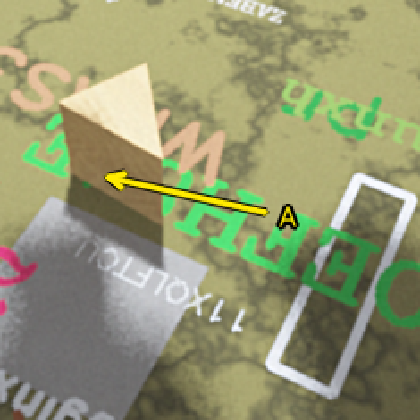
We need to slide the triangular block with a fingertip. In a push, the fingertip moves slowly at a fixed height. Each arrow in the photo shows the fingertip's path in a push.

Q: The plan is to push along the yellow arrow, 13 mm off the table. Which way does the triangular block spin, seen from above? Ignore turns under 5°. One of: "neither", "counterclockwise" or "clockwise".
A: clockwise
